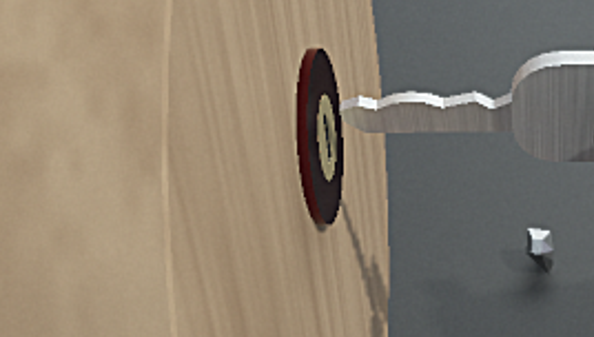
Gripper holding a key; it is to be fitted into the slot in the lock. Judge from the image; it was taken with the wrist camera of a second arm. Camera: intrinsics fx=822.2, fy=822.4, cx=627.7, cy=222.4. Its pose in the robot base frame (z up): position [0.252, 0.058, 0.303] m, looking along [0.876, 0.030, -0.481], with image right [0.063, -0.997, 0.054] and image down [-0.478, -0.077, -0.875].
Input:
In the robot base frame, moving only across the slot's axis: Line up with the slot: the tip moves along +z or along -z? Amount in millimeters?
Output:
4.5 mm -z
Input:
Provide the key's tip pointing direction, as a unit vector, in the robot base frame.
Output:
[-0.16, 0.99, -0.02]
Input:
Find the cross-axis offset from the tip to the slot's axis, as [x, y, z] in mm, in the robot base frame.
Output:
[-0.1, 0.0, -4.5]
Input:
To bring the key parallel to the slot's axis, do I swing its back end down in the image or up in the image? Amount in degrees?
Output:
0.0°
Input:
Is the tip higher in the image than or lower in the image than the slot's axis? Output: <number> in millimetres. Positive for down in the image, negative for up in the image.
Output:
-4.2
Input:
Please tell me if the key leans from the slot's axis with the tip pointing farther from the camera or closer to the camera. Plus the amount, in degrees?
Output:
3.2° farther
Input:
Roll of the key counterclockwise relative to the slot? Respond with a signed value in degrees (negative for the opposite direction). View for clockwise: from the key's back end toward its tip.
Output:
22.4
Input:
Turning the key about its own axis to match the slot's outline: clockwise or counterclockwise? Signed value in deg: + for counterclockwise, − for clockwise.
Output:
-22.4
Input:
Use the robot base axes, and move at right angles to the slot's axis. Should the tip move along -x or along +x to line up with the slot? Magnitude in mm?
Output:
0.1 mm -x
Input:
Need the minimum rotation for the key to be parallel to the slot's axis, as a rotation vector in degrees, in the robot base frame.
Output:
[1, 0, 3]
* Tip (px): (341, 111)
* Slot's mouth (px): (327, 137)
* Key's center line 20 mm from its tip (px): (469, 110)
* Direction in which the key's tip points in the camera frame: [-0.99, 0.02, -0.10]
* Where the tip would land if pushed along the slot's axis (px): (323, 111)
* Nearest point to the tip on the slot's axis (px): (345, 137)
